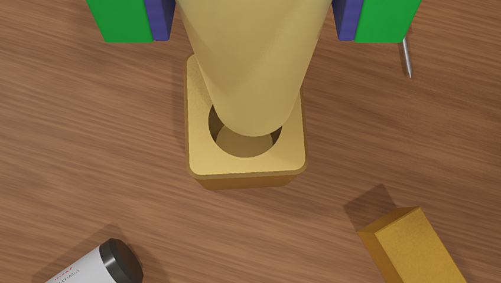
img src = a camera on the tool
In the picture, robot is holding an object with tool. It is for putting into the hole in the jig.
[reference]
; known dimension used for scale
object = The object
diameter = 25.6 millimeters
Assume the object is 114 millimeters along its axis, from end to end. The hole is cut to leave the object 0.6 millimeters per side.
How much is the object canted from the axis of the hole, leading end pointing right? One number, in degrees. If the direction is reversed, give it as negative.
2
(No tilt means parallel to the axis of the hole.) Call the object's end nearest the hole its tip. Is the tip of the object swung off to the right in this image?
Yes.
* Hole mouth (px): [245, 121]
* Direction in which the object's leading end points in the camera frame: [0.00, 0.17, 0.98]
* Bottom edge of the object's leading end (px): [253, 131]
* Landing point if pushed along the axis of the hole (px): [252, 113]
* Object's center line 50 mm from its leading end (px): [253, 30]
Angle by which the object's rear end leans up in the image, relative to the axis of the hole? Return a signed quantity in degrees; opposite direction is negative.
-1
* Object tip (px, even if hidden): [253, 98]
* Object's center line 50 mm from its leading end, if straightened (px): [261, 26]
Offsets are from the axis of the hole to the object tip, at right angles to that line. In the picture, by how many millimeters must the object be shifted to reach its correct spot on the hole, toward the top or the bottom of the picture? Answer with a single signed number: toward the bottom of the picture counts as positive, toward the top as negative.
+3.0 mm
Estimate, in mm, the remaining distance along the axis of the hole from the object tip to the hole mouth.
Hard to tell when looking along the axis: about 9 to 25 mm. A side view would settle it.
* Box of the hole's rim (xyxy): [208, 85, 282, 157]
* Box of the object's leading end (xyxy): [220, 66, 287, 131]
